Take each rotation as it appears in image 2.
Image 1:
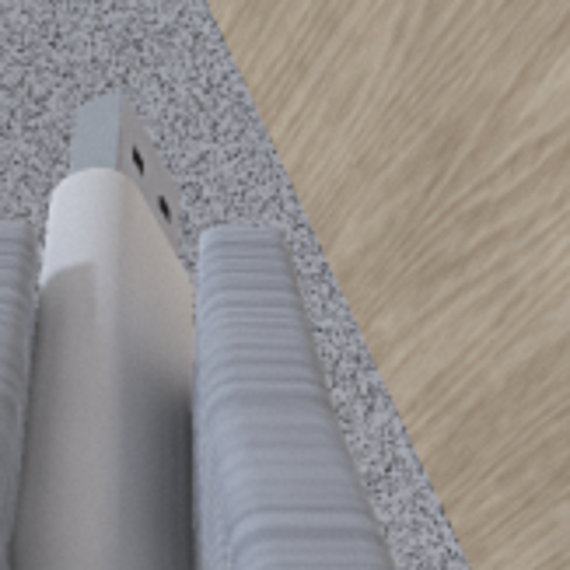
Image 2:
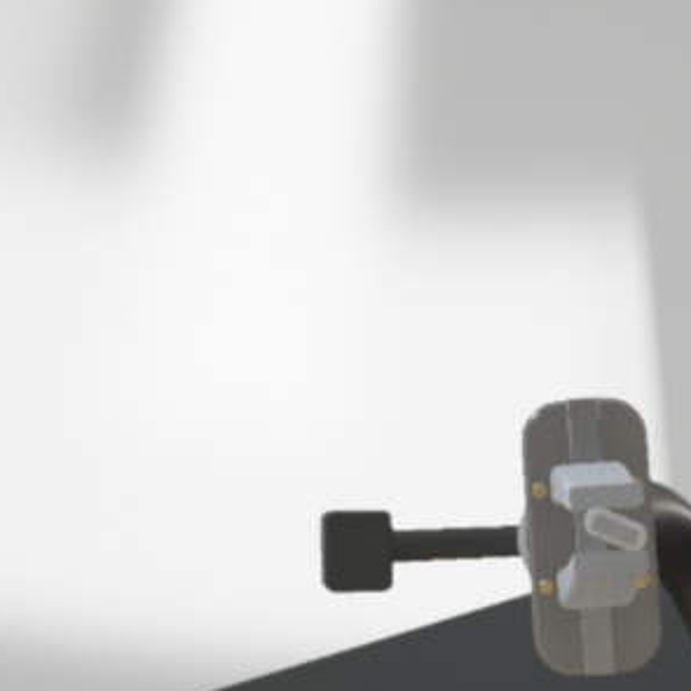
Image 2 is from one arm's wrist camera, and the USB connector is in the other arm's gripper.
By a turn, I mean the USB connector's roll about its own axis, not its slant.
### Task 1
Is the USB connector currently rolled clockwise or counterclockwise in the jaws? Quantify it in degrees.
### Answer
clockwise, 27°
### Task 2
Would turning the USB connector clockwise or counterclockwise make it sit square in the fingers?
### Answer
counterclockwise
